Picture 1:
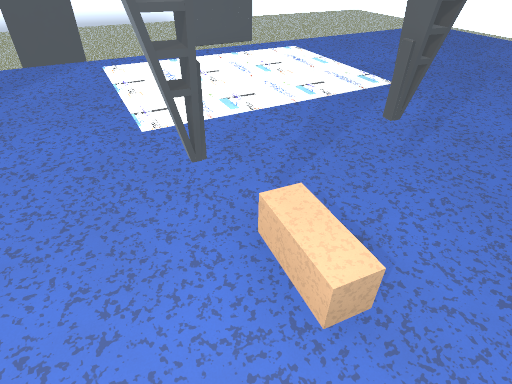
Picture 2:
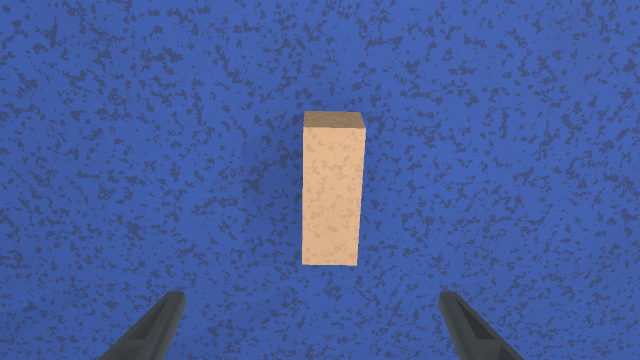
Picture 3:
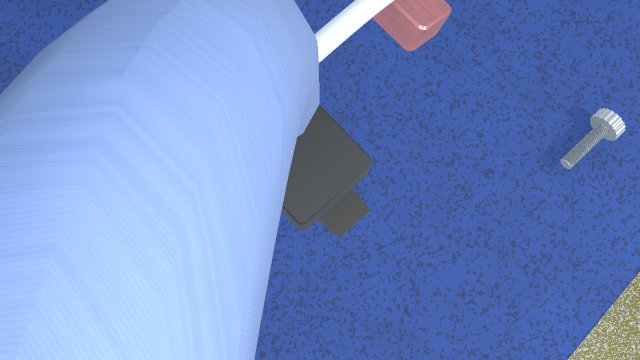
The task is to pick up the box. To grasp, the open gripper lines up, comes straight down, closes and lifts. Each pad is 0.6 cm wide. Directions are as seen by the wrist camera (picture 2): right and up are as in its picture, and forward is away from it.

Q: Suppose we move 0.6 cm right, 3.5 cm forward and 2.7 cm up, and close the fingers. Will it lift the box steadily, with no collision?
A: Yes.

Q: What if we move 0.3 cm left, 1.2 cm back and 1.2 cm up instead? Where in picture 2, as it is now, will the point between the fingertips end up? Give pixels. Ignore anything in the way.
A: [302, 272]

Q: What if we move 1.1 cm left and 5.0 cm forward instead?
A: [291, 270]

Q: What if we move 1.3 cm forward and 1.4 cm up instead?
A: [312, 253]

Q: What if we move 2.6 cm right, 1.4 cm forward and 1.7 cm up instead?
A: [377, 248]
